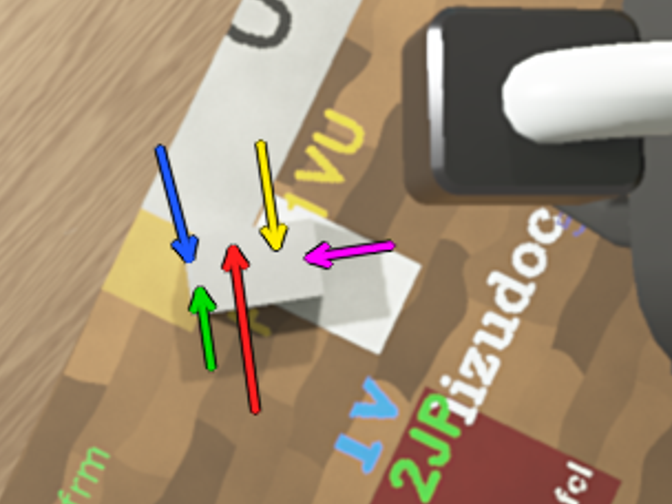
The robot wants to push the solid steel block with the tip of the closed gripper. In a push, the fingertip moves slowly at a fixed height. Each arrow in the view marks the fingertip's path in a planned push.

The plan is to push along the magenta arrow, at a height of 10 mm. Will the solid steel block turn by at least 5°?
No.
